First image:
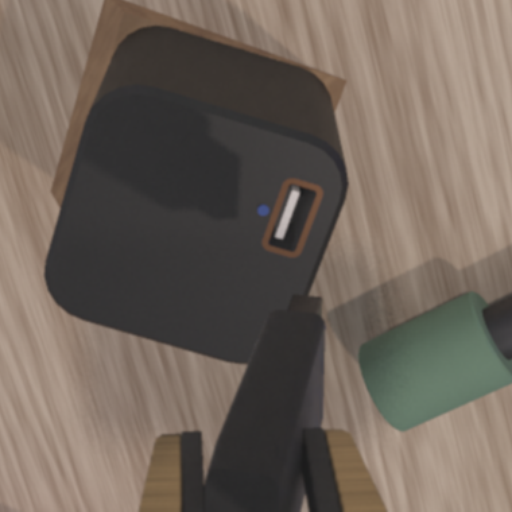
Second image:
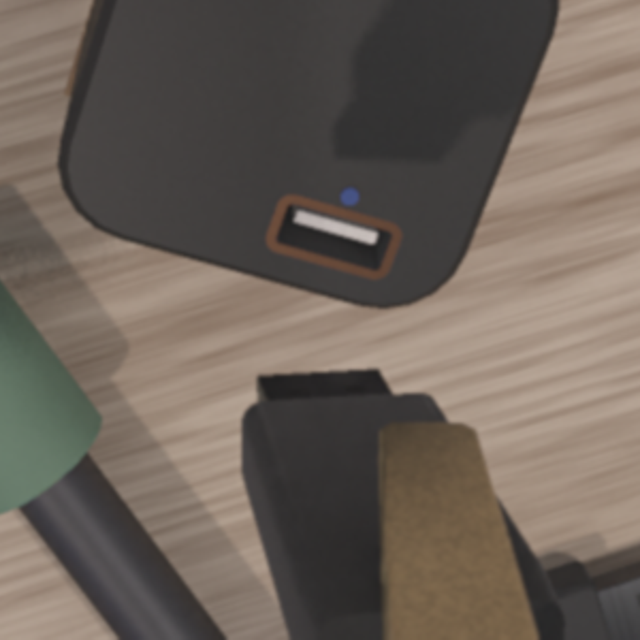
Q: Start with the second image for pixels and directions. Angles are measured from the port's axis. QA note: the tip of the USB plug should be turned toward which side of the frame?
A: Right

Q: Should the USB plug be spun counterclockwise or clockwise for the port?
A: Clockwise

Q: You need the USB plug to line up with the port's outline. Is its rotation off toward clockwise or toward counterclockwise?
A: It's off toward counterclockwise.

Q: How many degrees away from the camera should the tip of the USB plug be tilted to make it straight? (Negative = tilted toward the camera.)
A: -10°

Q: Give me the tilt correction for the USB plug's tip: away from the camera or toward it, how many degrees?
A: Toward the camera, 10°

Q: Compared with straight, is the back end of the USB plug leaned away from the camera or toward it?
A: Toward the camera

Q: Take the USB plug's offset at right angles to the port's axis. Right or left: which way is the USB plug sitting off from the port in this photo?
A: left

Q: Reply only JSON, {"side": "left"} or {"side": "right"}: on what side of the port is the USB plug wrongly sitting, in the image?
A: {"side": "left"}
